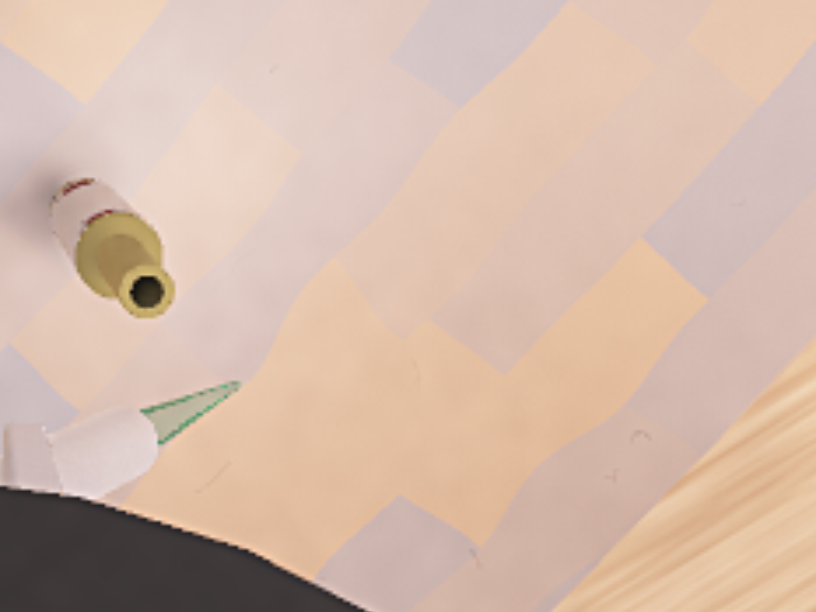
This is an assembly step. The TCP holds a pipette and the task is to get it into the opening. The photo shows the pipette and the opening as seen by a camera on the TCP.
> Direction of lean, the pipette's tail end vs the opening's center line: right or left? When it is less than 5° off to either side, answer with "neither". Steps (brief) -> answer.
Tip at (237, 385)
50 mm back along its center line: (95, 455)
If it were straight, that would be at (324, 489)
The difference has a component of 219.8 px left
At about 9.05 px/mm, that's 219.8 / 9.05 = 24.3 mm
Its tail end leans asin(24.3 / 50) = 29° that way, so its tip points right
Answer: left

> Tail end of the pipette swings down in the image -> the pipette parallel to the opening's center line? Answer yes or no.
yes
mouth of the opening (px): (147, 292)
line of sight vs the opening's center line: 13°
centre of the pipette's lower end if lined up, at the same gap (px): (224, 390)
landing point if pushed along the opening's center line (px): (156, 288)
